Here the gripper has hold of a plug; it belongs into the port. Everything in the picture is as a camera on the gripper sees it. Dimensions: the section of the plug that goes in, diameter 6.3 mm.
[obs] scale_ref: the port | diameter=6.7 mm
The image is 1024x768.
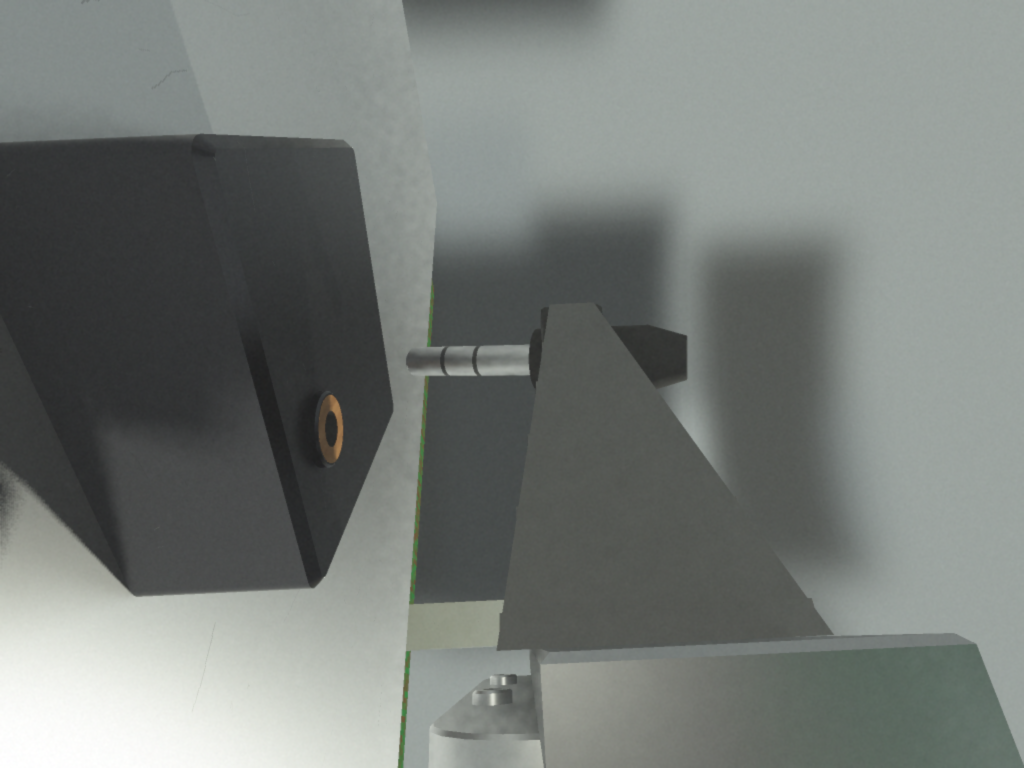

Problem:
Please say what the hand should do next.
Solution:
Swing the plug's rear end 3° up in the image and 20° away from the camera, pivoting on its tip. Shift the plug 13 mm down in the image and 22 mm towards the camera. Then slide it straight in.

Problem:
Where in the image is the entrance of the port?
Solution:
(331, 428)

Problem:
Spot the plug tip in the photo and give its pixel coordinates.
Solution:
(411, 361)

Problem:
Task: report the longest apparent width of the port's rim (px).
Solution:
36

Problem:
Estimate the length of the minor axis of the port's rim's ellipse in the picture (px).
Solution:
13

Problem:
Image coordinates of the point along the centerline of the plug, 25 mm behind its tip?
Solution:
(515, 360)

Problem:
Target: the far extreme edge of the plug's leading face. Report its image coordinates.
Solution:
(416, 362)

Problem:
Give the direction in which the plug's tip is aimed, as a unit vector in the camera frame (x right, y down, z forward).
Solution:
[-0.94, 0.00, 0.34]

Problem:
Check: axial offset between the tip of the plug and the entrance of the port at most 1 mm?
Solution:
No

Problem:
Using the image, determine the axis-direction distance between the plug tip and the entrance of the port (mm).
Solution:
11

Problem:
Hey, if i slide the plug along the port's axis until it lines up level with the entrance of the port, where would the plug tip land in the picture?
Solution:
(362, 363)
